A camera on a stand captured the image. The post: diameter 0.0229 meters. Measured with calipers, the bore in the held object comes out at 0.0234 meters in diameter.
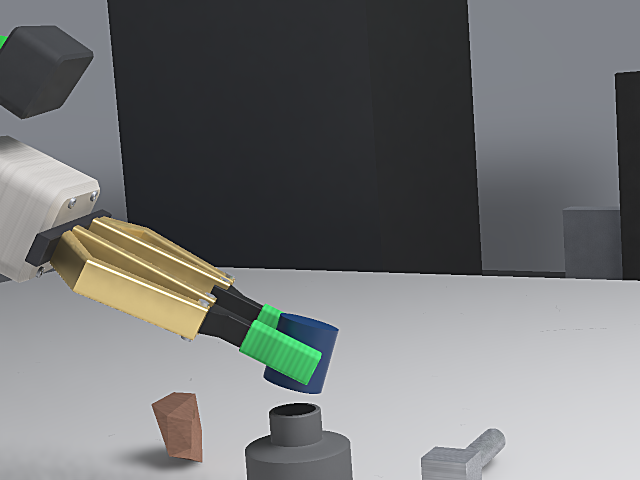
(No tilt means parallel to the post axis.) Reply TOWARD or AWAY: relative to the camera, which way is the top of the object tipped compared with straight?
AWAY

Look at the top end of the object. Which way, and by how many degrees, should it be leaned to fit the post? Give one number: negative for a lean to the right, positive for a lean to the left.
+19.7°

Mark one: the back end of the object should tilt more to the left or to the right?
left

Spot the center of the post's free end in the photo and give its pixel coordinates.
x=294, y=409

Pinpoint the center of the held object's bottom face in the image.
x=292, y=384

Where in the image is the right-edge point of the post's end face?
x=319, y=407

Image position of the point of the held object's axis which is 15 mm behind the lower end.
x=301, y=351

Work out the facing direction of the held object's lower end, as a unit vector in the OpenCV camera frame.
[-0.27, 0.96, 0.05]

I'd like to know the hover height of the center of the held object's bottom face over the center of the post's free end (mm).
11

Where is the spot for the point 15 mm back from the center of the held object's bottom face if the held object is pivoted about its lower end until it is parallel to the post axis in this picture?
x=289, y=350

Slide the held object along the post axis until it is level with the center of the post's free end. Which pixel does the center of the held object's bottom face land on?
x=294, y=409
